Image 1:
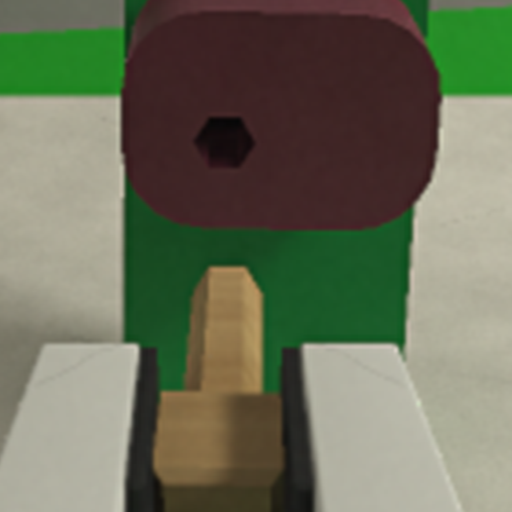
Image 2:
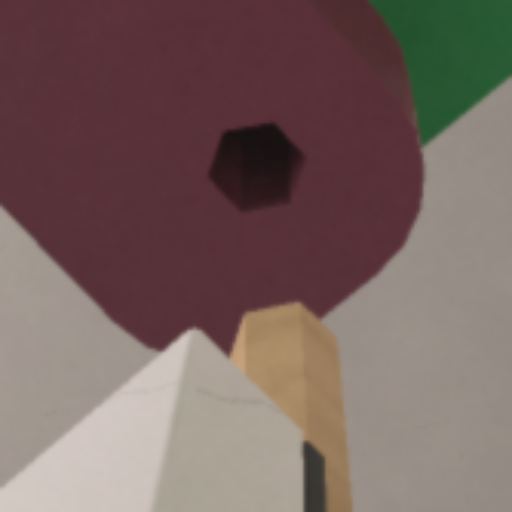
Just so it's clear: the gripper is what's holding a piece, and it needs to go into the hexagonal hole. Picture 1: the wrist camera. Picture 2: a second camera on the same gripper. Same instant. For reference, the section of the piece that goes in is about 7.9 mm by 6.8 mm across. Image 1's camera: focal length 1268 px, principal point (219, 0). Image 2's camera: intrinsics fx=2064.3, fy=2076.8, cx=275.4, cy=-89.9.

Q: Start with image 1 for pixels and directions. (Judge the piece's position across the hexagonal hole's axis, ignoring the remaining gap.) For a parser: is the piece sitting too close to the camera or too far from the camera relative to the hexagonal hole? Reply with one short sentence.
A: It is too far from the camera.
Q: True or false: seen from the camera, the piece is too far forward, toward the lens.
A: False
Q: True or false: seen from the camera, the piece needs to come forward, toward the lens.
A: True
